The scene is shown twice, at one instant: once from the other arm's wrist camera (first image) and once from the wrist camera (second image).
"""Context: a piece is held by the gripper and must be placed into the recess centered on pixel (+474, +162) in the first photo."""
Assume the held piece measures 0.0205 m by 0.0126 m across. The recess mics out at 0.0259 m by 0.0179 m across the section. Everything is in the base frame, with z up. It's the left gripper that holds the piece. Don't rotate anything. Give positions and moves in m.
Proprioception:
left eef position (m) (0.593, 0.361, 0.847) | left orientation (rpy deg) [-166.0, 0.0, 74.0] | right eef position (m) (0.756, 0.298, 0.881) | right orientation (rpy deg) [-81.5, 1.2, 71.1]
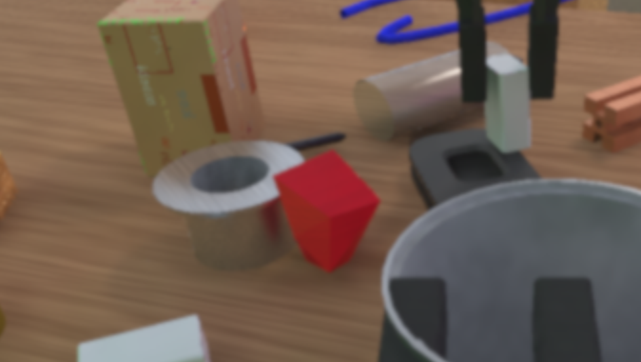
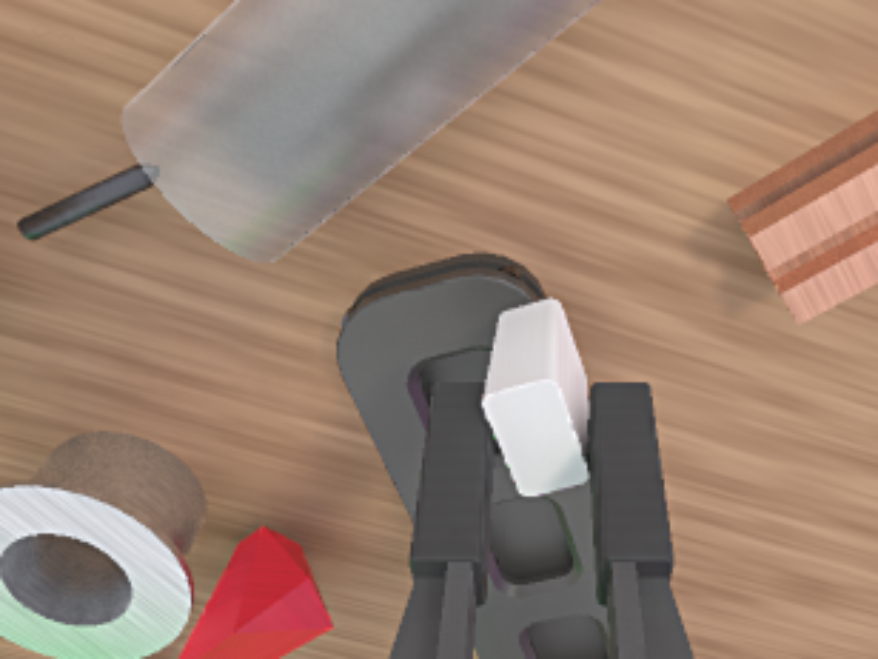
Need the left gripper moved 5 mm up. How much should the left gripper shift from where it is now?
(0.000, 0.000, 0.005)
